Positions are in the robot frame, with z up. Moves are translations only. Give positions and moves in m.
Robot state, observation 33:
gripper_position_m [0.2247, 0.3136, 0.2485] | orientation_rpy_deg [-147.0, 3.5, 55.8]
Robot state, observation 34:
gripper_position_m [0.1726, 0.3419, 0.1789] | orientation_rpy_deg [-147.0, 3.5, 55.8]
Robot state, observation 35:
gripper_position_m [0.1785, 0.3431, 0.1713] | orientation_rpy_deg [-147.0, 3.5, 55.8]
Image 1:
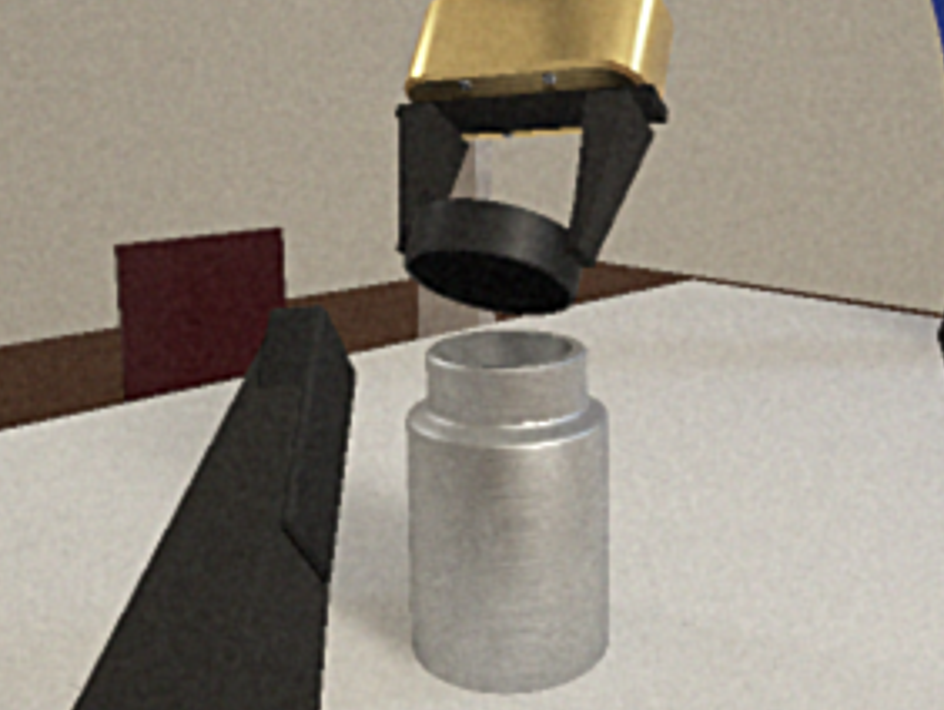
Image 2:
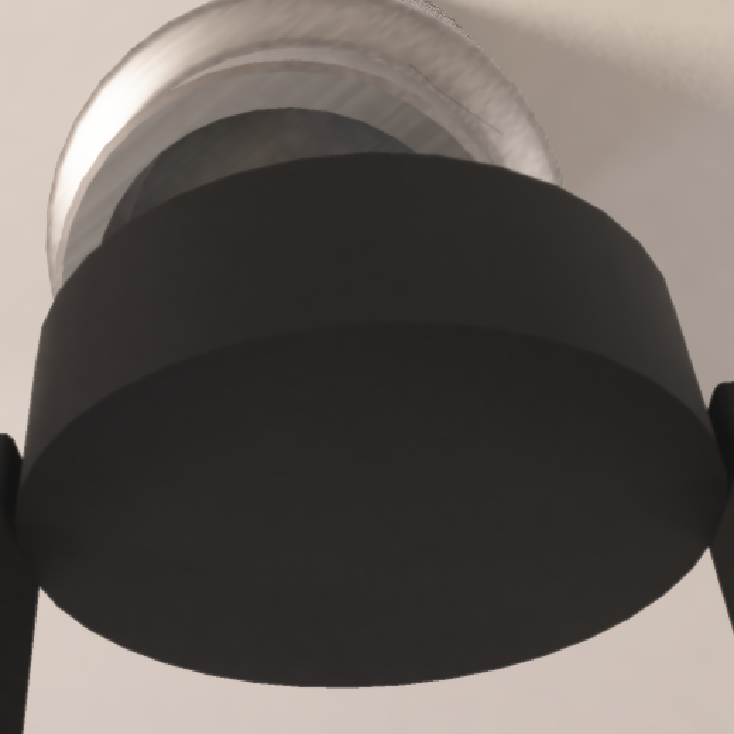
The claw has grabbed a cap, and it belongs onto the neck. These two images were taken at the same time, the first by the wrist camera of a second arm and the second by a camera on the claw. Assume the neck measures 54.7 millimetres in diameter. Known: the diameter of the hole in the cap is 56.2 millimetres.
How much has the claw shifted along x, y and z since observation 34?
[0.0059, 0.0012, -0.0076]
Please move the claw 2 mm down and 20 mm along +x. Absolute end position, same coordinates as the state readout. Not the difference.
[0.1985, 0.3431, 0.1693]
